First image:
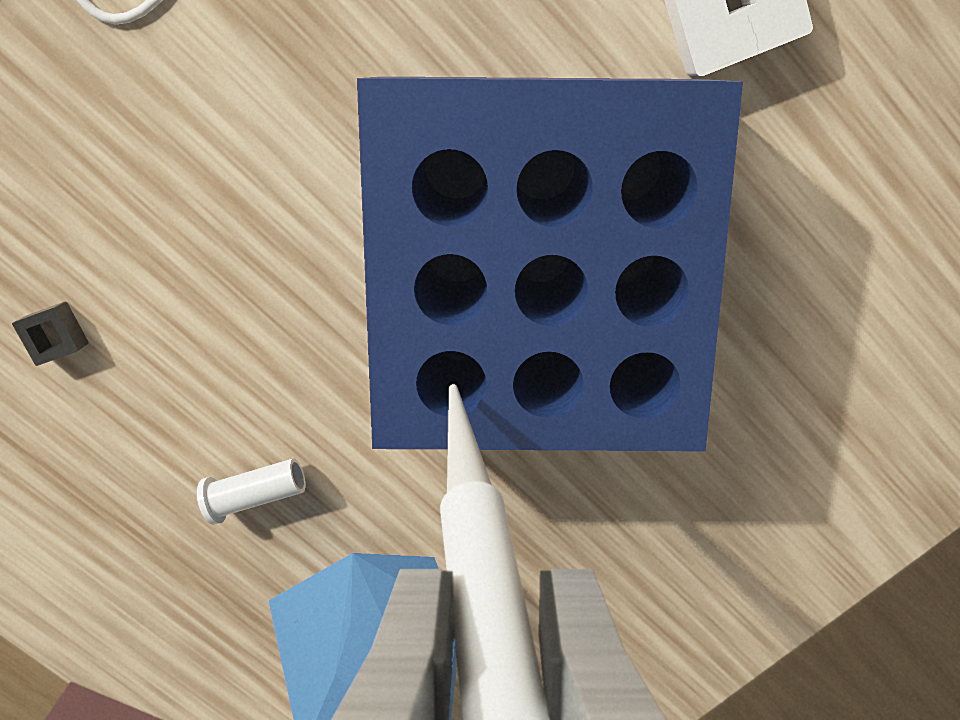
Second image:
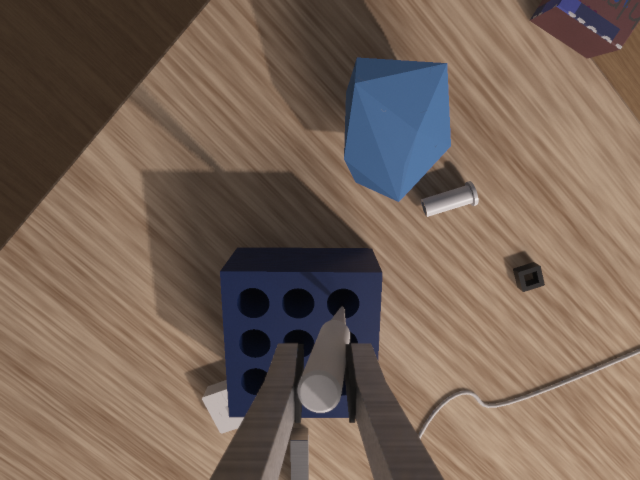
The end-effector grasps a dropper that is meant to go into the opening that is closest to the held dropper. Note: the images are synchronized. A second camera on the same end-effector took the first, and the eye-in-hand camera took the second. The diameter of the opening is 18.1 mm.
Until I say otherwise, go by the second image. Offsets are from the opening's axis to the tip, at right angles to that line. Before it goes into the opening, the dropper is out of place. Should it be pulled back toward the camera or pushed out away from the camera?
Pulled back

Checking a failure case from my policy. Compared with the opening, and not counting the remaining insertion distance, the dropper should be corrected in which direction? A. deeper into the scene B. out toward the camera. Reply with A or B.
B

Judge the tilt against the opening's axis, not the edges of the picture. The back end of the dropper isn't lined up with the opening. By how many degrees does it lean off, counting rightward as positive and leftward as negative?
-5.4°

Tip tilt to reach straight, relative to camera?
11.3° toward the camera.

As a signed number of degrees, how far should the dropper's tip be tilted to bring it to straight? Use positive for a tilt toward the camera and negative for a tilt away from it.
+11.3°

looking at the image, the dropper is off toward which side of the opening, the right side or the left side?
the left side
